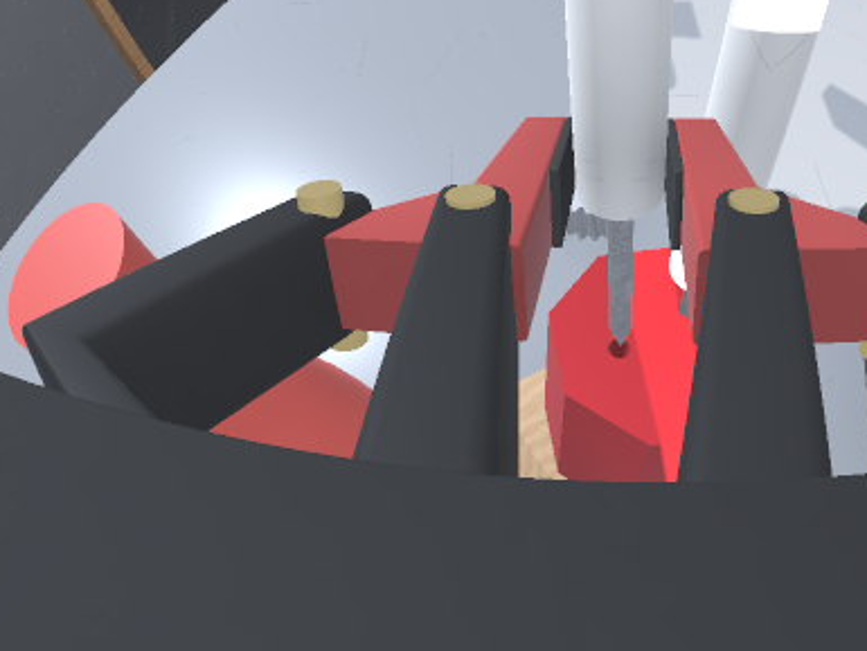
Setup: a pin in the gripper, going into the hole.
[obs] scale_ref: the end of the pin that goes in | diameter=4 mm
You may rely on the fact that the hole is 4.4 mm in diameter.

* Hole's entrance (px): (619, 348)
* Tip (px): (620, 344)
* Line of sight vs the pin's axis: 33 degrees
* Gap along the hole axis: 4 mm
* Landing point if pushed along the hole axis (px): (618, 353)
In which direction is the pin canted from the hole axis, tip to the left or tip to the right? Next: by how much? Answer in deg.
Right, 6 degrees
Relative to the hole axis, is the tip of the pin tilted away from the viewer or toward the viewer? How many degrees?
Toward, 1 degree
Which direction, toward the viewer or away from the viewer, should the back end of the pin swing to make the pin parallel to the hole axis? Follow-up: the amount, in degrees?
Toward, 1 degree
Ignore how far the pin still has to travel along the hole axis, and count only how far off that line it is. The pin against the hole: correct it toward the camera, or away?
away
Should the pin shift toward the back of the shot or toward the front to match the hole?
Toward the back
